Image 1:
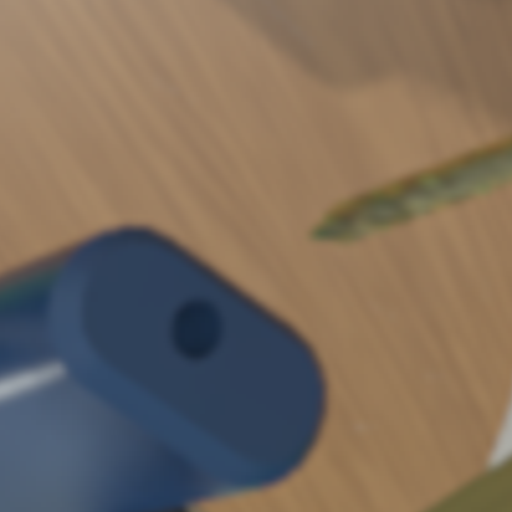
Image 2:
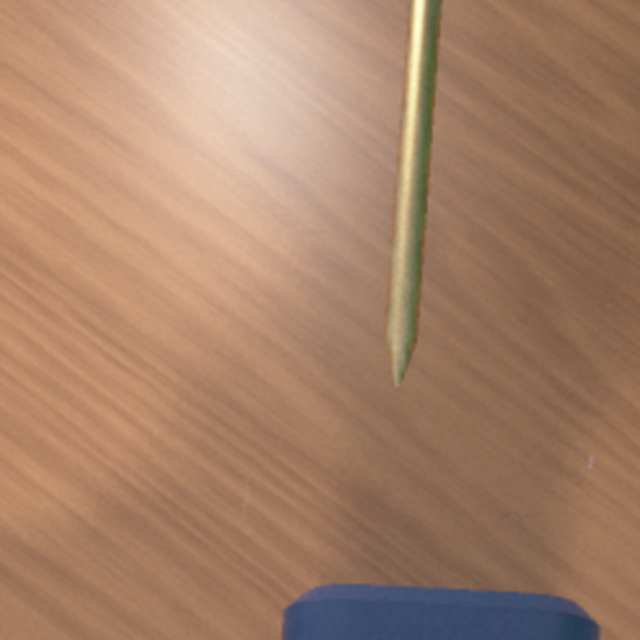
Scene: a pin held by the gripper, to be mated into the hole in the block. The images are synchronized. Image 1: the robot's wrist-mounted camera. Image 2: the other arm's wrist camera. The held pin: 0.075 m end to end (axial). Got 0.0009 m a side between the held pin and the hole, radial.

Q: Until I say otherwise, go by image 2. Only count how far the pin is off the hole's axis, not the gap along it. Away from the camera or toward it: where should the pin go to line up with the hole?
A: Toward it
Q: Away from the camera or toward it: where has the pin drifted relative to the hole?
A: Away from it
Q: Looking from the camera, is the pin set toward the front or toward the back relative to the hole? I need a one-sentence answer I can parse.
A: It is set toward the back.
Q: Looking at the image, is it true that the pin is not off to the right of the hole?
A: Yes
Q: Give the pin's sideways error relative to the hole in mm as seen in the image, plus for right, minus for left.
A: -3.9 mm
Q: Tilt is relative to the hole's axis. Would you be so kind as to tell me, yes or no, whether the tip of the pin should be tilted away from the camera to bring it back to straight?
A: Yes
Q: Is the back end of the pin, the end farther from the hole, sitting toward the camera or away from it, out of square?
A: Away from it
